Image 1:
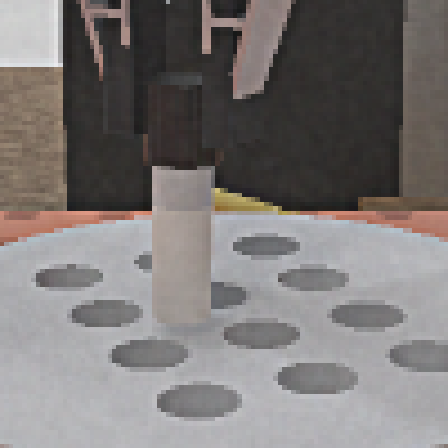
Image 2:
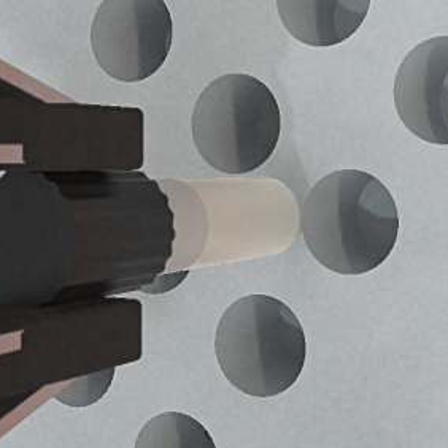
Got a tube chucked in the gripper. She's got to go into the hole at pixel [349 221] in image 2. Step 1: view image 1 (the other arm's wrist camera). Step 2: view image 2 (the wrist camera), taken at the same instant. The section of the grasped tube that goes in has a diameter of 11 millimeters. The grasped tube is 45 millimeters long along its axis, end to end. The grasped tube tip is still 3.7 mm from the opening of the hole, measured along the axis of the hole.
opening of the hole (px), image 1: [149, 354]
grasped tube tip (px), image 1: [181, 317]
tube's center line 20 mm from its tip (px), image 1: [182, 213]
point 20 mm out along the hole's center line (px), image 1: [146, 250]
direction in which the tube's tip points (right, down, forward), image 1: [-0.02, 0.96, 0.29]
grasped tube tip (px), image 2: [268, 216]
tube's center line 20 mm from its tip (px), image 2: [178, 224]
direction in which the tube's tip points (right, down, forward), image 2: [0.40, 0.01, 0.92]
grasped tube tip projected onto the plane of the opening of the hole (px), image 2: [280, 215]
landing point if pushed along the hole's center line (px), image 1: [181, 335]
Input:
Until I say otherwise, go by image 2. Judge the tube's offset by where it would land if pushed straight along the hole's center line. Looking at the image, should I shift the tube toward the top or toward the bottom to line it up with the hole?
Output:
Shift it toward the bottom of the image.
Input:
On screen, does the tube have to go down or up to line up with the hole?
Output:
Down
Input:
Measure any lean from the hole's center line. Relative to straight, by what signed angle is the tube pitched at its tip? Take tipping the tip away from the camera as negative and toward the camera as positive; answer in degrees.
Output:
+3.6°
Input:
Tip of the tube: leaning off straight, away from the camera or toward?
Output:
Toward
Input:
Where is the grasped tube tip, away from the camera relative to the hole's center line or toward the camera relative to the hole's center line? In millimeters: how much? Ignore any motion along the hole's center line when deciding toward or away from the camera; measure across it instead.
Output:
10.3 mm away
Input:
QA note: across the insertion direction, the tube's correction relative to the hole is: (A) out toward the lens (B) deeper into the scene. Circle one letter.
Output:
A
